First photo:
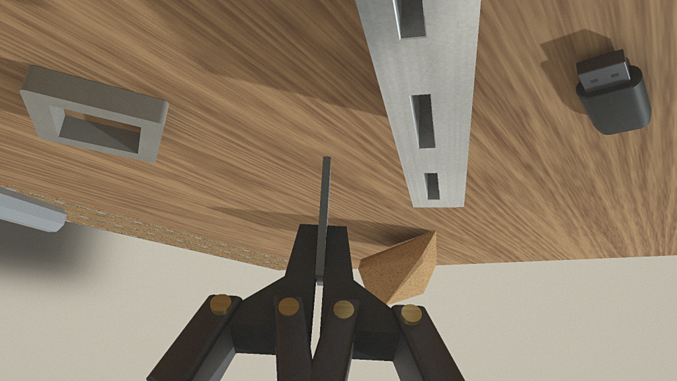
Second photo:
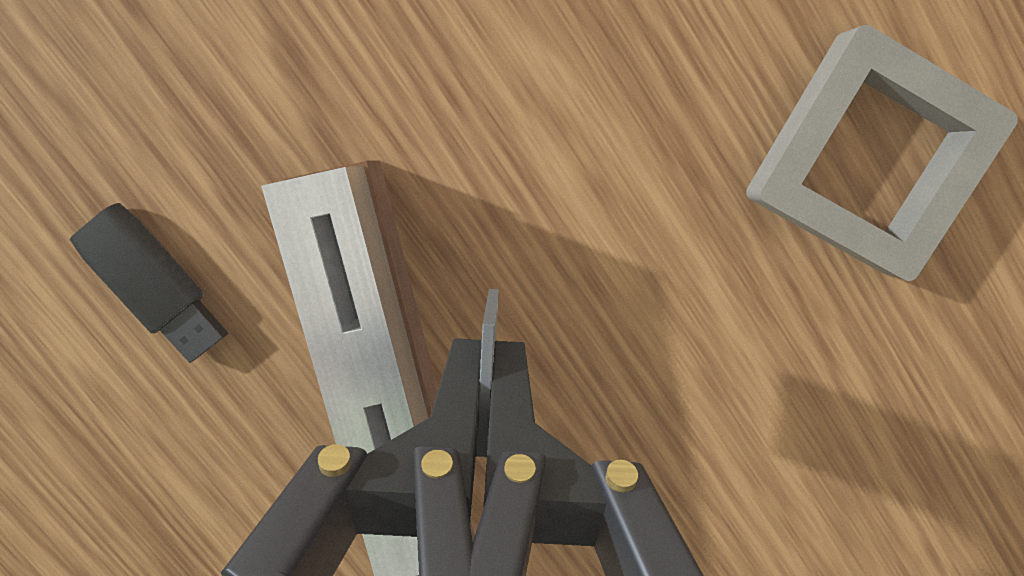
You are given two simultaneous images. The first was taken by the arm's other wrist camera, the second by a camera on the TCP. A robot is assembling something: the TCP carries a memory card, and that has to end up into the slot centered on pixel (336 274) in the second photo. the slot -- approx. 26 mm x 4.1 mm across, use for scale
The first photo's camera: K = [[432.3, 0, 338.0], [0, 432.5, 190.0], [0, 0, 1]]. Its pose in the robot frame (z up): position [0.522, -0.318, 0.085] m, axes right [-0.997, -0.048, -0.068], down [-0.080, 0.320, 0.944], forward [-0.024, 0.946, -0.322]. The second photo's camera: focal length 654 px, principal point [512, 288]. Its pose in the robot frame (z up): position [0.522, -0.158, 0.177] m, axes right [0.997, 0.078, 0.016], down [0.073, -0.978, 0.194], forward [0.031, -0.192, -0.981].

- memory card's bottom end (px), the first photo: [326, 171]
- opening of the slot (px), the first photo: [432, 187]
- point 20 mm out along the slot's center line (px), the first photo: [432, 248]
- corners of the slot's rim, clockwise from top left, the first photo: [423, 173], [437, 173], [439, 199], [427, 200]
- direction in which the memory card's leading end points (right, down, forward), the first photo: [0.05, -0.95, 0.32]
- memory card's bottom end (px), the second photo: [491, 342]
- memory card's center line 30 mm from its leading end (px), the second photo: [485, 388]
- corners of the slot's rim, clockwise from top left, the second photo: [311, 218], [329, 213], [360, 329], [342, 332]
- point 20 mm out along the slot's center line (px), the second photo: [310, 292]
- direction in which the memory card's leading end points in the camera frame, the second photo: [0.00, -0.19, 0.98]
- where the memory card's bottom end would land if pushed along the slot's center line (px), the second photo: [491, 339]
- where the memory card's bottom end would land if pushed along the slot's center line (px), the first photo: [327, 165]

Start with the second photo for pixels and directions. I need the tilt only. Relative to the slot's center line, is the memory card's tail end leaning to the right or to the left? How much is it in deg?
left, 1°

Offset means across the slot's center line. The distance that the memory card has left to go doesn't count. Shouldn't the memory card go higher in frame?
Yes

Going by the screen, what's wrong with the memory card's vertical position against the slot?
It's low

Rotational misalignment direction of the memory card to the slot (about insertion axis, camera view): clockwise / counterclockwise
clockwise

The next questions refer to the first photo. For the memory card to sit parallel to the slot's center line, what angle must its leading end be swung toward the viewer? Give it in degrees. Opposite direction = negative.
-1
